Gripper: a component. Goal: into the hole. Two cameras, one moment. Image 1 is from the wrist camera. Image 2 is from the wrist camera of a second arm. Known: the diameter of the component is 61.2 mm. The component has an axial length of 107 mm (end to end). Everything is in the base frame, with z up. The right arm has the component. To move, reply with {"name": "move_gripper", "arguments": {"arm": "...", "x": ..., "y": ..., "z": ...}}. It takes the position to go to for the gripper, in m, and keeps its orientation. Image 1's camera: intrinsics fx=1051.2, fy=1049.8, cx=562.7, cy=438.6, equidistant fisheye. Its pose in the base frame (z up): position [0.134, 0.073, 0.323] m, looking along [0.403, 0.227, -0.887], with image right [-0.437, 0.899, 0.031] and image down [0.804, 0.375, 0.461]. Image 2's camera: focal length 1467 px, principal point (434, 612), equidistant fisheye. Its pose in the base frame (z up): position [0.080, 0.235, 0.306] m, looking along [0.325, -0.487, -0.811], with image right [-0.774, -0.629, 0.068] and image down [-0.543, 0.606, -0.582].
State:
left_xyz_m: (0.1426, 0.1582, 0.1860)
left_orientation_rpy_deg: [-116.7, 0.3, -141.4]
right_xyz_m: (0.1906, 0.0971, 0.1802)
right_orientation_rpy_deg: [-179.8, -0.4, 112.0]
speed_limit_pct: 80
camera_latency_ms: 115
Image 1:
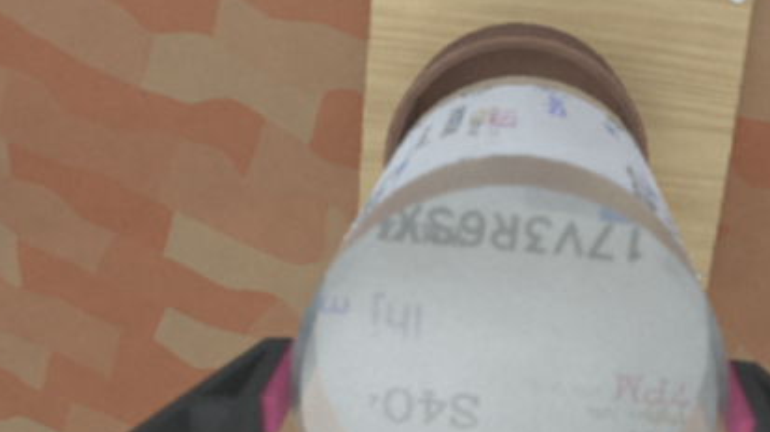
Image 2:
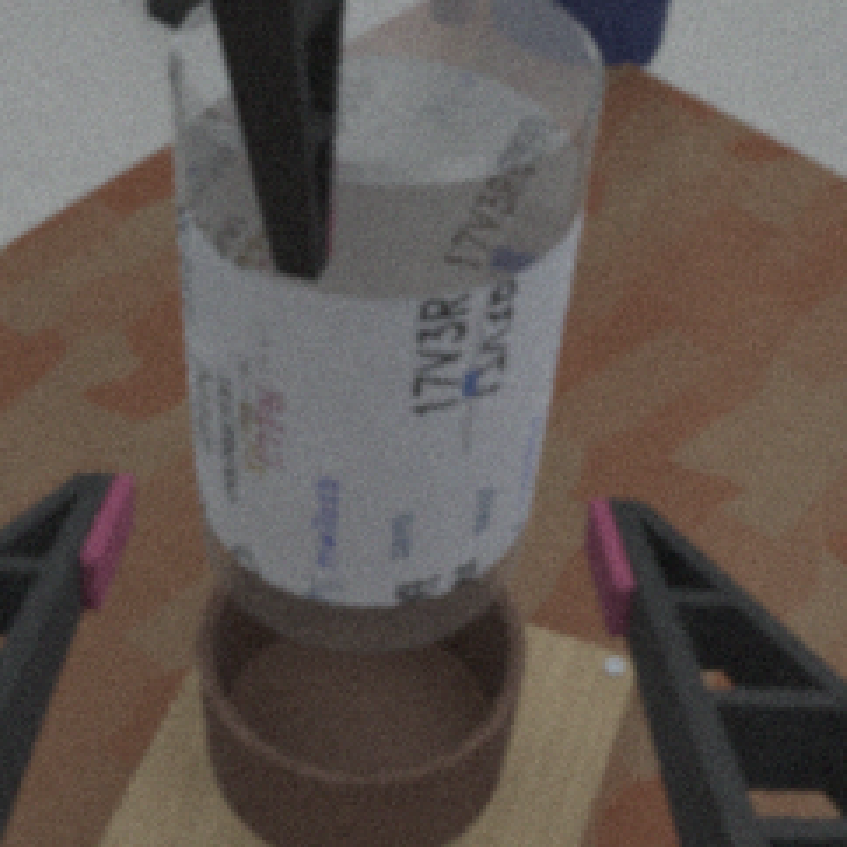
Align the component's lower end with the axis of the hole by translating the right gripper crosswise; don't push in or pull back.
{"name": "move_gripper", "arguments": {"arm": "right", "x": 0.1906, "y": 0.0958, "z": 0.1802}}
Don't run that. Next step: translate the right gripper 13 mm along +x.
{"name": "move_gripper", "arguments": {"arm": "right", "x": 0.2036, "y": 0.0971, "z": 0.1802}}
